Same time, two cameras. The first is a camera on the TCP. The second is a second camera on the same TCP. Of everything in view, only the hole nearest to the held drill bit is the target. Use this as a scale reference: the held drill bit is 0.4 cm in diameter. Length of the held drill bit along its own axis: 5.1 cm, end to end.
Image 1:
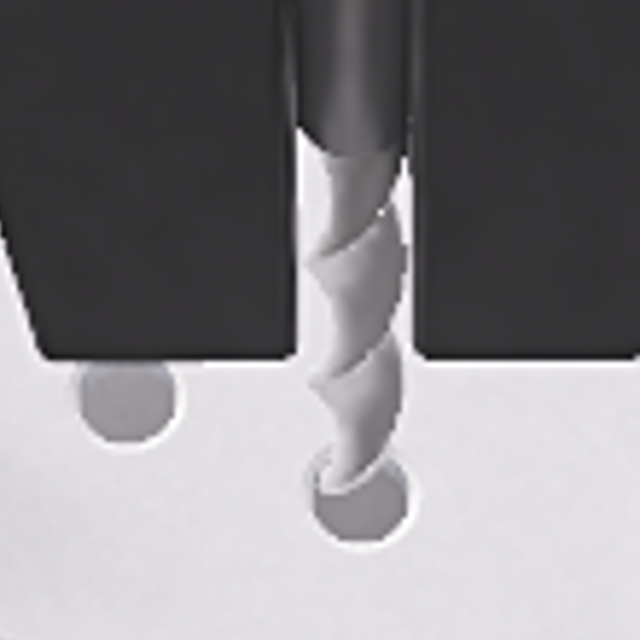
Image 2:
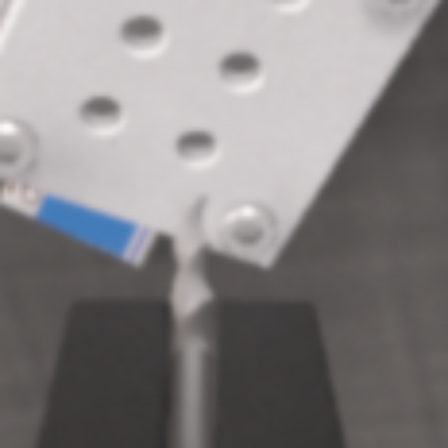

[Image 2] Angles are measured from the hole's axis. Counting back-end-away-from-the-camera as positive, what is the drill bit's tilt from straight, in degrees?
-9.5 degrees
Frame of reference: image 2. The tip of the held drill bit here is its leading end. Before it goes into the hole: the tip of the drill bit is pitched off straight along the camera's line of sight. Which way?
Away from the lens
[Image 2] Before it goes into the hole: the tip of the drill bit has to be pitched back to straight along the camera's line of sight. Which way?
Toward the lens
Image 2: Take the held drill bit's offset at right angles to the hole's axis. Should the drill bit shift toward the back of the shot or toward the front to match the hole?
Toward the front
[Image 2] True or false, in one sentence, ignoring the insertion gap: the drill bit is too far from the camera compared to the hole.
True, it is too far from the camera.
